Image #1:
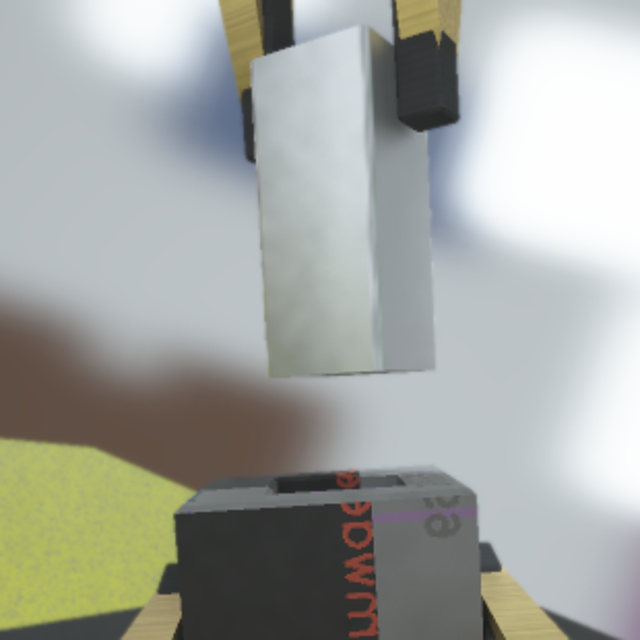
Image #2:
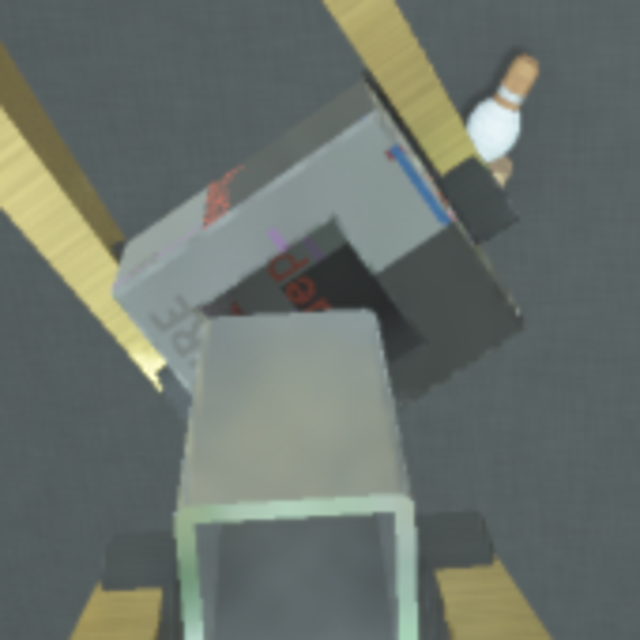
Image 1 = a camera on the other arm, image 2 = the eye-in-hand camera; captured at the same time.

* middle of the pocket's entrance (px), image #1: x=338, y=481
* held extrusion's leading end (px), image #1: x=354, y=373
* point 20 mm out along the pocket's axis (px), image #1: x=330, y=353
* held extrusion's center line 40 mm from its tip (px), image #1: x=341, y=108
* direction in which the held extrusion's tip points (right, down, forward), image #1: [0.05, 1.00, 0.08]
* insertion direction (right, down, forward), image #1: [0.06, 0.99, 0.08]
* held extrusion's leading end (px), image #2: x=293, y=394
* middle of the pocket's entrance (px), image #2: x=312, y=327
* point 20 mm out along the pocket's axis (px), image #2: x=318, y=388
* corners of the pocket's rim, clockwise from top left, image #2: x=199, y=310, x=332, y=219, x=423, y=344, x=293, y=430
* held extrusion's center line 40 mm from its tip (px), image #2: x=299, y=569
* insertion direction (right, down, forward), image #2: [-0.06, -0.34, 0.94]
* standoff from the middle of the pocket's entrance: 17 mm
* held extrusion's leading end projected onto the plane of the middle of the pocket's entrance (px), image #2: x=291, y=344
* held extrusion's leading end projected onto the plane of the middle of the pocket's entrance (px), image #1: x=360, y=479
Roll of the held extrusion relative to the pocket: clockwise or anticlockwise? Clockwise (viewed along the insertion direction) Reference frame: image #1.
clockwise
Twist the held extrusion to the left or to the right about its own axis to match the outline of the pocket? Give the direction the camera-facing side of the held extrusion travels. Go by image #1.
right
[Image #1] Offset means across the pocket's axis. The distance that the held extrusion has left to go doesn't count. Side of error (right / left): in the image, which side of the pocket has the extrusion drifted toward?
Right
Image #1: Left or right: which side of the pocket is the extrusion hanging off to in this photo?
right
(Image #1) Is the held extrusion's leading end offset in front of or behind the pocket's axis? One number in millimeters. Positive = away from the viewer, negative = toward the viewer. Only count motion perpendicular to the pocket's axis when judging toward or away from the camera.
0
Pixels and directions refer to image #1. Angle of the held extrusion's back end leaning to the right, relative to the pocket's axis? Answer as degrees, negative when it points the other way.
1
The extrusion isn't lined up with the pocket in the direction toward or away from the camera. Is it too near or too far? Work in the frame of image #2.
Too far
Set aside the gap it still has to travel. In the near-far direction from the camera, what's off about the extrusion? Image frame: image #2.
It's too far from the camera.
